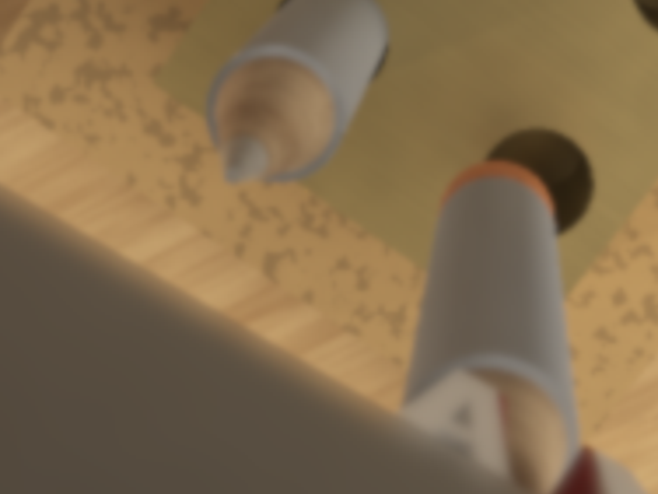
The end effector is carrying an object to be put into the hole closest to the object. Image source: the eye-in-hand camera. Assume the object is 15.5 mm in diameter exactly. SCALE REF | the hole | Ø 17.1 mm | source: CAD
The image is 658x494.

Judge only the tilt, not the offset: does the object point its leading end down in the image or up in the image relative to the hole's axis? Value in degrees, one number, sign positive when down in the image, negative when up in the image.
+2
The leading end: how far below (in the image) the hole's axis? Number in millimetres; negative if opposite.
-0.7
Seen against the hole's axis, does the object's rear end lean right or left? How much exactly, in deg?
0°
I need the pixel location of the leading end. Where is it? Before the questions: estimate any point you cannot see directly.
(495, 215)
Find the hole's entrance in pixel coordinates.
(536, 184)
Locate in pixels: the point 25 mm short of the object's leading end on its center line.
(494, 260)
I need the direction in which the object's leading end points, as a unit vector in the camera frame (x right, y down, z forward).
[0.00, -0.25, 0.97]
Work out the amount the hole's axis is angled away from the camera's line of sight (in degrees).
14
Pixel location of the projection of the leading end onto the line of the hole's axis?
(538, 220)
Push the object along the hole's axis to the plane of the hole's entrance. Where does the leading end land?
(497, 180)
